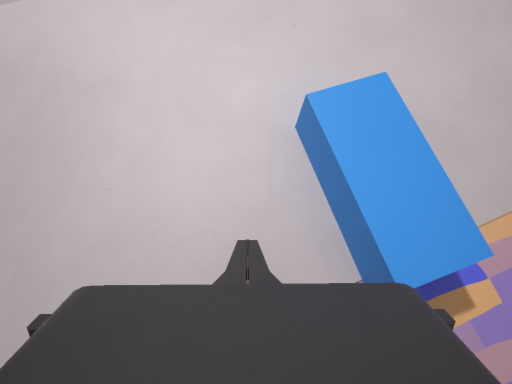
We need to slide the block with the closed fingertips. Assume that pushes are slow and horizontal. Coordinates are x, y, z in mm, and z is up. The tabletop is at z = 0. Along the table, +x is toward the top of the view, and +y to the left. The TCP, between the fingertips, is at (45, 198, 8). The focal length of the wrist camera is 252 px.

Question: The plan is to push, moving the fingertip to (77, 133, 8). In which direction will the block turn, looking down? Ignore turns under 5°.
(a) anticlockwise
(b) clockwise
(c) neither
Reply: c

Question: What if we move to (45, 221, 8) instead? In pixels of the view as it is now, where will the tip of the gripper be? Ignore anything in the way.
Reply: (207, 244)

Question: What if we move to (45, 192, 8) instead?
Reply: (258, 244)

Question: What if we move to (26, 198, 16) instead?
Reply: (247, 282)

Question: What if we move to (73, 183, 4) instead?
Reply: (272, 199)
